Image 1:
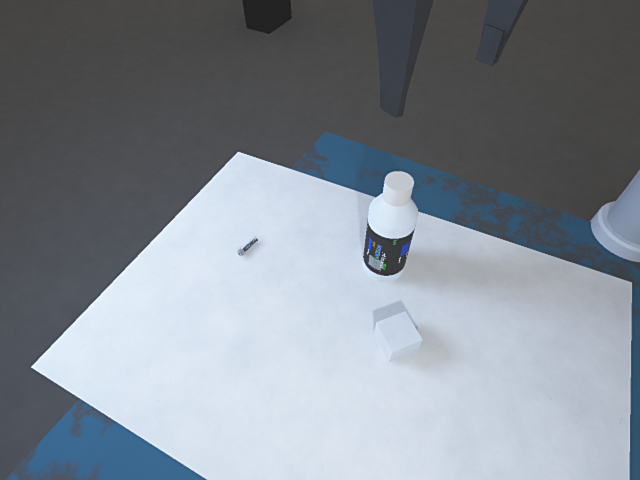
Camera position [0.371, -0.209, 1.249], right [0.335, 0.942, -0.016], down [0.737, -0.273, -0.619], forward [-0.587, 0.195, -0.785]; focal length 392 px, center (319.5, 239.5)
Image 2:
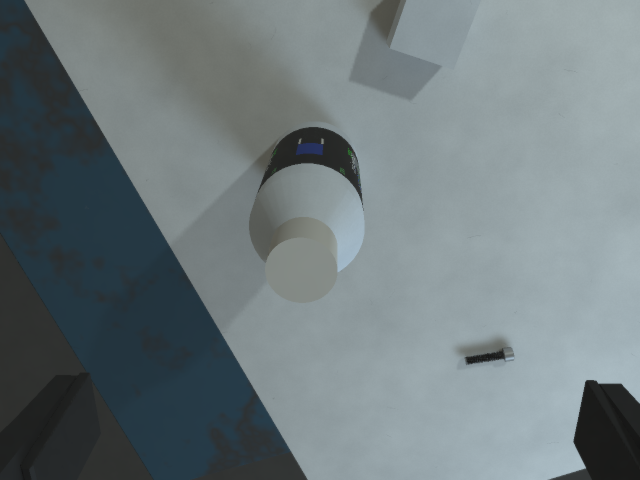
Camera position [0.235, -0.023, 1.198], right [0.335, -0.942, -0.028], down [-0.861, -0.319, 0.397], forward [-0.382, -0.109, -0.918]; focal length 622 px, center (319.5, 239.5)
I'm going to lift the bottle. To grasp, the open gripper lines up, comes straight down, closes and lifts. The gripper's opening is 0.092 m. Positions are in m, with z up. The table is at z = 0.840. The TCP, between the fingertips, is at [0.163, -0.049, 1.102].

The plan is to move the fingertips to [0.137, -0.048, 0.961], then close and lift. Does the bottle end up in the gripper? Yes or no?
Yes
